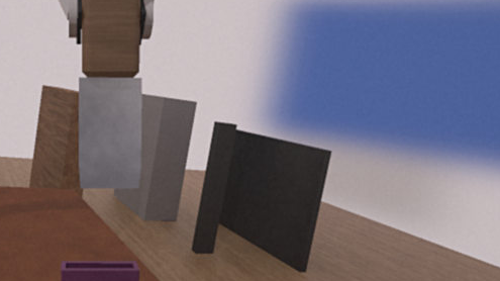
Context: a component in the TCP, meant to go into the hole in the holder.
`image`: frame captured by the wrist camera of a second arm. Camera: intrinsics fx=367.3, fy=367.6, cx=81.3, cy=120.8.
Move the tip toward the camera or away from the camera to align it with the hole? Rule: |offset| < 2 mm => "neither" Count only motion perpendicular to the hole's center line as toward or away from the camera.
neither
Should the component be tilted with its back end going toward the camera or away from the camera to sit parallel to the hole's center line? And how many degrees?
Away, 0.6 deg
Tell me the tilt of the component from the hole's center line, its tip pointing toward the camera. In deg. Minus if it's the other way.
-0.6
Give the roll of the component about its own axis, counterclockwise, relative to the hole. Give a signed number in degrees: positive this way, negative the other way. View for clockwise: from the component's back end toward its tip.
0.0
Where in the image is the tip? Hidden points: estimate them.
[109, 188]
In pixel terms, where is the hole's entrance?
[99, 265]
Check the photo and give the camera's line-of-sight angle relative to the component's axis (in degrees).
75.9 deg
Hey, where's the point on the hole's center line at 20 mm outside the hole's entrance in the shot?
[100, 210]
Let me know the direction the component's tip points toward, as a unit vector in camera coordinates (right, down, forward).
[0.00, 1.00, 0.07]
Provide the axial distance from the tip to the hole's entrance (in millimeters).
28.3 mm
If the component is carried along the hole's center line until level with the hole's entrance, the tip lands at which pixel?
[108, 265]
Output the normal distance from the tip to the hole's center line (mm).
3.1 mm
